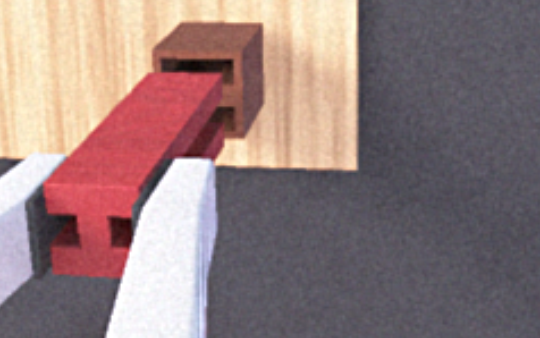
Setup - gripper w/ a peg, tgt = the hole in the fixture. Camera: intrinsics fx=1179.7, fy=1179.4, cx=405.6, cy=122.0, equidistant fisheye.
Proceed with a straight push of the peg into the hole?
Yes. It's lined up and straight, so guide it straight in.
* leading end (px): [186, 109]
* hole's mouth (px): [197, 94]
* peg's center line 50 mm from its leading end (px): [97, 228]
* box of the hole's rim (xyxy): [160, 58, 235, 131]
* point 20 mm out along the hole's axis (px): [169, 132]
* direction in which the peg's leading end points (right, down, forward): [0.05, -0.31, 0.95]
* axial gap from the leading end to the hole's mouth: 8.1 mm
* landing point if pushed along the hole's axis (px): [197, 94]
